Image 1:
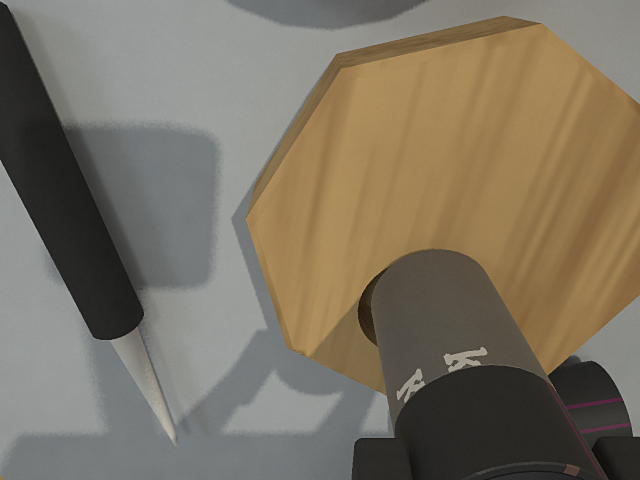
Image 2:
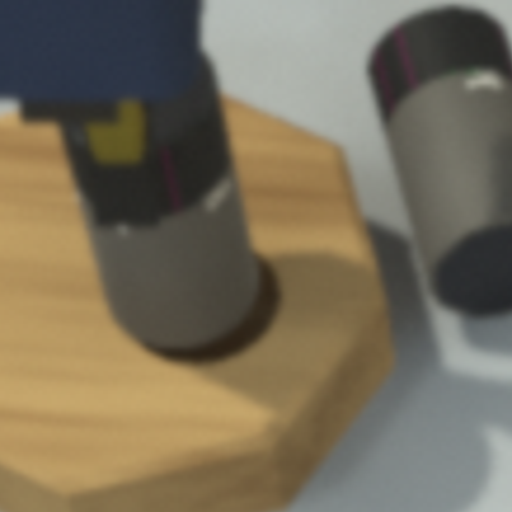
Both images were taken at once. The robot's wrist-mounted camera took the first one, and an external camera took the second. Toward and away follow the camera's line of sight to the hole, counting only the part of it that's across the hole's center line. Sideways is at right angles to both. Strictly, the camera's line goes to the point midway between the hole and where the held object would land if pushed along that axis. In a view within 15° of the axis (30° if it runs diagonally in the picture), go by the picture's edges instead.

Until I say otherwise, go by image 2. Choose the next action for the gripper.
Shift the grasped piece 2.7 mm right and 2.9 mm toward the camera. Then push it straight in.
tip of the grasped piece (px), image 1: (430, 300)
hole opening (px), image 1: (418, 309)
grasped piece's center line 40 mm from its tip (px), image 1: (490, 463)
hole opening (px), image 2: (201, 300)
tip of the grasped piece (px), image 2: (181, 287)
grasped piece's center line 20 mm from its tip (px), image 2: (163, 211)
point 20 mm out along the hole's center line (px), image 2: (184, 225)
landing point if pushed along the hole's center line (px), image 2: (182, 291)
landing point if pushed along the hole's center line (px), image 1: (429, 297)
